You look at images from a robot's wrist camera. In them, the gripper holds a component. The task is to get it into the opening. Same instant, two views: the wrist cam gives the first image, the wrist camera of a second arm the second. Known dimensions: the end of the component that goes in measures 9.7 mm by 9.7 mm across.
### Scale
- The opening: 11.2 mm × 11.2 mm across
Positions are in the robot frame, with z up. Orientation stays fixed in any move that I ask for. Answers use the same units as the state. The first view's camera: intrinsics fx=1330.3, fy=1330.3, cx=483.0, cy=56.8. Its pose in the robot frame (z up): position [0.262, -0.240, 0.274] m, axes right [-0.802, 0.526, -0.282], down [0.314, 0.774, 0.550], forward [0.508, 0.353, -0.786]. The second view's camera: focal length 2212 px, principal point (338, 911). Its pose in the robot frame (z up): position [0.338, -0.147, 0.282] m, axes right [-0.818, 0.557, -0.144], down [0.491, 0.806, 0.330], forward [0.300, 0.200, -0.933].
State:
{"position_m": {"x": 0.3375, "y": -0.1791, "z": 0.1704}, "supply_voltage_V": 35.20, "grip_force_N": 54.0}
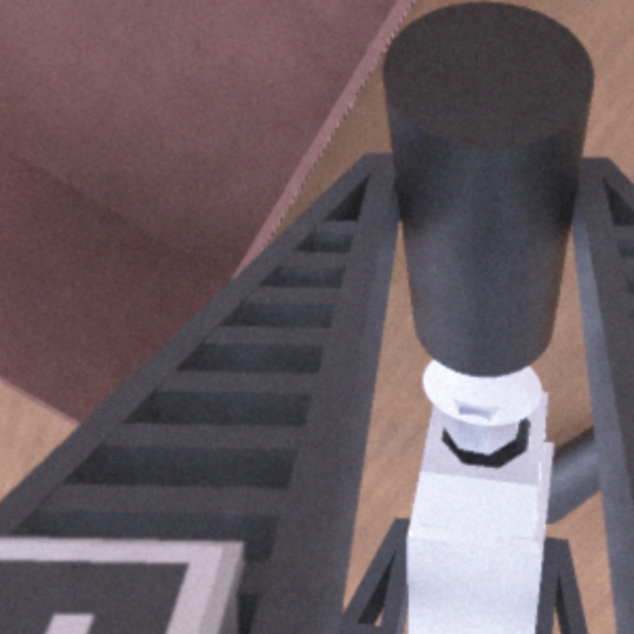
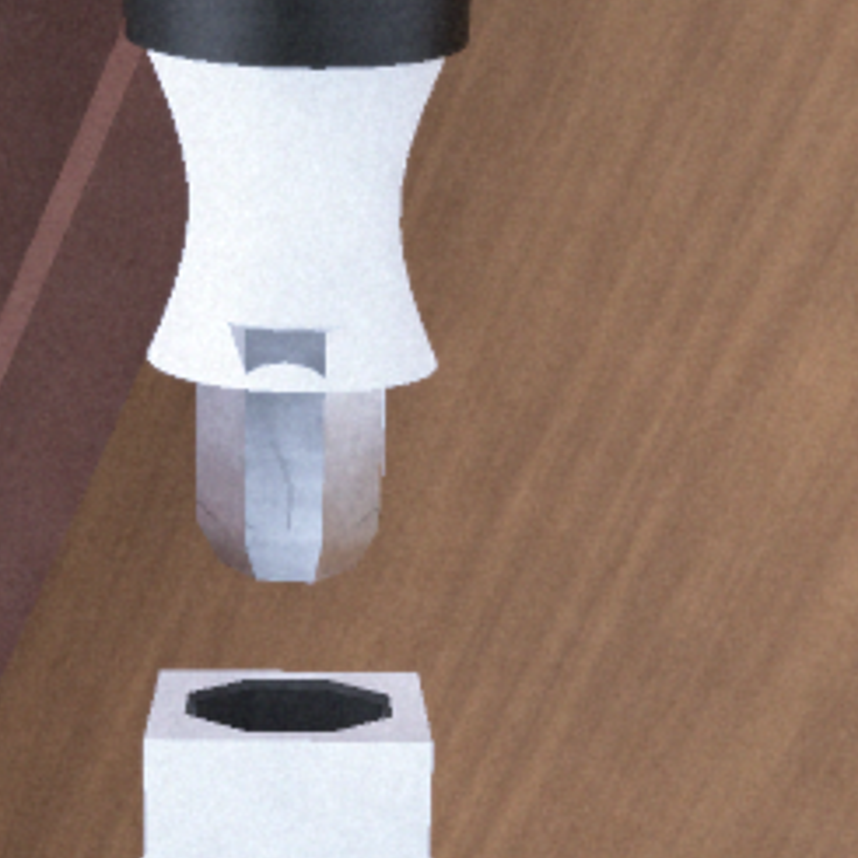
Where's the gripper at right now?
{"x": 0.3375, "y": -0.1791, "z": 0.1704}
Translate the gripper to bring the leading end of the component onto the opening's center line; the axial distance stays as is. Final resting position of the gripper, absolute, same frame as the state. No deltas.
{"x": 0.3384, "y": -0.1798, "z": 0.1630}
